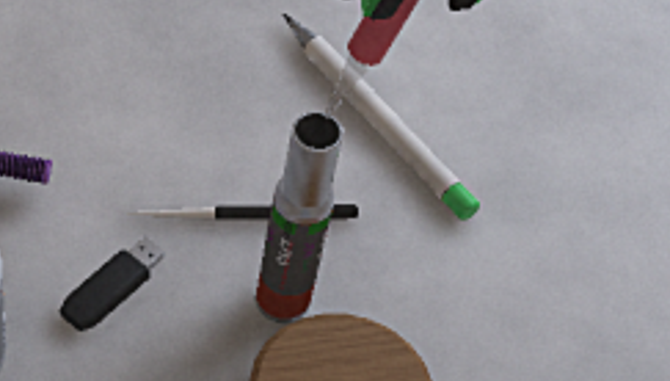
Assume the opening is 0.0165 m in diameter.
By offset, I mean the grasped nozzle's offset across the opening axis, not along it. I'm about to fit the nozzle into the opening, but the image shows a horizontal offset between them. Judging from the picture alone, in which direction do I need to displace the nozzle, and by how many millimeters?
Left, 1.9 mm.
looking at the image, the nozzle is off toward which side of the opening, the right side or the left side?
the right side
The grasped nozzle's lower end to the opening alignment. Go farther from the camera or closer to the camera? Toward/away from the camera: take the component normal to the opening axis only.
Closer
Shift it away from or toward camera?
Toward
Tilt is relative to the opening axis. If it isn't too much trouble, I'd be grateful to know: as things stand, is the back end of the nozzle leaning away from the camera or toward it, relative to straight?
Away
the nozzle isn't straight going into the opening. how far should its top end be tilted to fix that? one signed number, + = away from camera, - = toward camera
-8°
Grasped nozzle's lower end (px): (326, 116)
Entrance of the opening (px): (317, 131)
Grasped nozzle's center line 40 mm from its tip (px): (370, 42)
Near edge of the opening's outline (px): (314, 148)
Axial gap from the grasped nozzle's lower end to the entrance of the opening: 2.1 mm
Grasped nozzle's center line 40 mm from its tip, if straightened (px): (341, 45)
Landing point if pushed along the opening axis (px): (325, 120)
